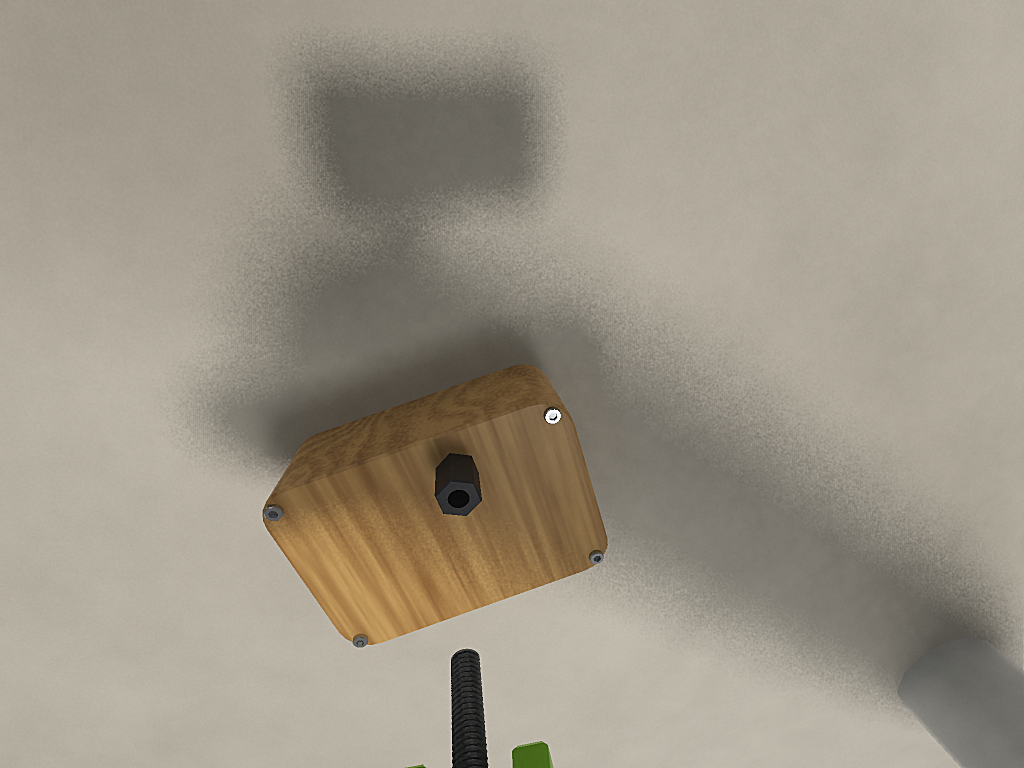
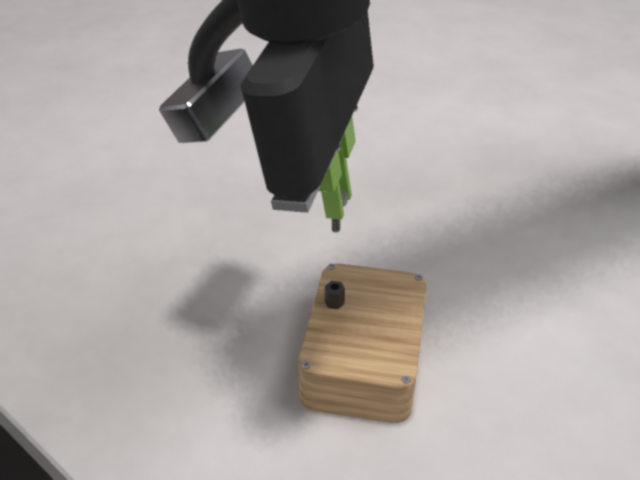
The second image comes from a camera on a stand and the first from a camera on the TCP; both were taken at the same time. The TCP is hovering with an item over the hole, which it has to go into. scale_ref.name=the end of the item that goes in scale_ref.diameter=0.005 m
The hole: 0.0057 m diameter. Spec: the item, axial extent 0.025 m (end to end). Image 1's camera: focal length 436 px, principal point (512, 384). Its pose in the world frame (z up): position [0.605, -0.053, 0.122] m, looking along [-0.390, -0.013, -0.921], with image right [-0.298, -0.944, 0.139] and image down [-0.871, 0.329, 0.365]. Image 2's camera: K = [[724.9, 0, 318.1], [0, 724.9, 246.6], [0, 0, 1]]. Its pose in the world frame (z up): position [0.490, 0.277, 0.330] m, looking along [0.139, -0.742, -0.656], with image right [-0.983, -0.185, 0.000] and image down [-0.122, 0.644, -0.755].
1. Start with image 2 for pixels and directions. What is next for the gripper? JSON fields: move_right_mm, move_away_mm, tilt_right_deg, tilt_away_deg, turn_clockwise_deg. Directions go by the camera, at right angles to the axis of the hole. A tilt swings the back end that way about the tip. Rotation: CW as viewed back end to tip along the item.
{"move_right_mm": 0.0, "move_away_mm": 0.1, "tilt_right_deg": 0, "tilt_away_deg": 0, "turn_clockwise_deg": 0}
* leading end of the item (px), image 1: (465, 658)
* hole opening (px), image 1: (458, 499)
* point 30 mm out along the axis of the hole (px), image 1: (462, 590)
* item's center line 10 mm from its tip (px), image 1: (468, 722)
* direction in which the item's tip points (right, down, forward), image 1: [-0.14, -0.36, 0.92]
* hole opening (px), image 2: (334, 286)
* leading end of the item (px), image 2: (335, 230)
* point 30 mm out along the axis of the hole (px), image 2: (335, 249)
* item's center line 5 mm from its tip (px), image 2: (336, 223)
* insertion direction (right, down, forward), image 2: [0.00, 0.75, 0.66]
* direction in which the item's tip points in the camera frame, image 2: [0.00, 0.76, 0.65]
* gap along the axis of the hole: 44 mm
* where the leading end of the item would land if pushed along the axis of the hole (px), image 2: (334, 286)
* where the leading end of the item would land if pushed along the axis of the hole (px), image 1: (458, 498)
